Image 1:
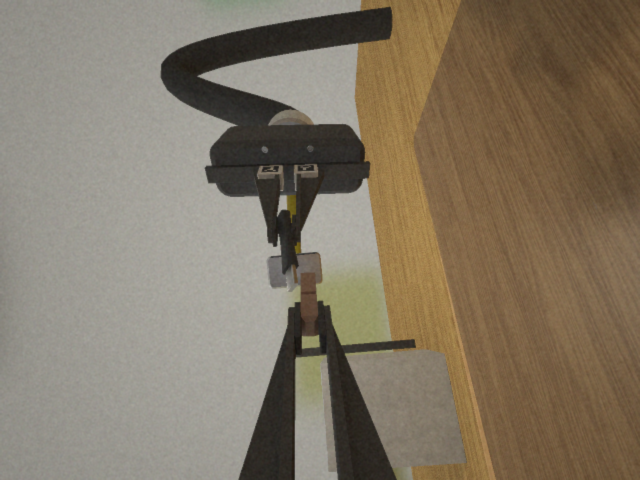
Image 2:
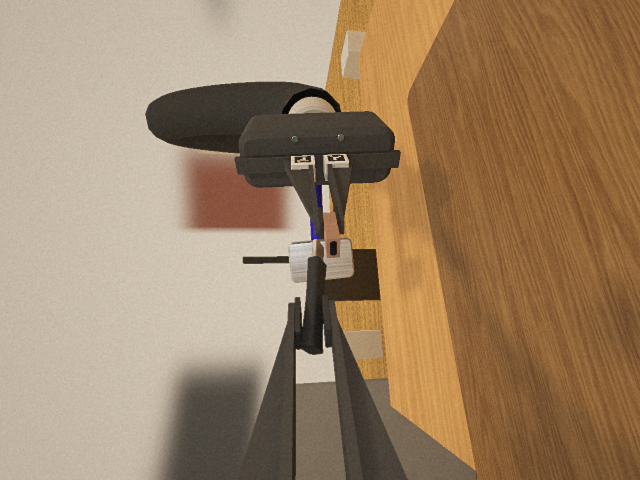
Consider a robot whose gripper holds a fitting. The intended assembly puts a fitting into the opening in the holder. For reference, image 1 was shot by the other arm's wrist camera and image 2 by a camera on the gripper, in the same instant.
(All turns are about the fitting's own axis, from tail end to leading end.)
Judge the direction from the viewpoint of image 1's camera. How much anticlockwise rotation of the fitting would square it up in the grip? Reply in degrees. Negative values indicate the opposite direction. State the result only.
28
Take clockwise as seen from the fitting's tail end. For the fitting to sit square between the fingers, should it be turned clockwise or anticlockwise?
Clockwise
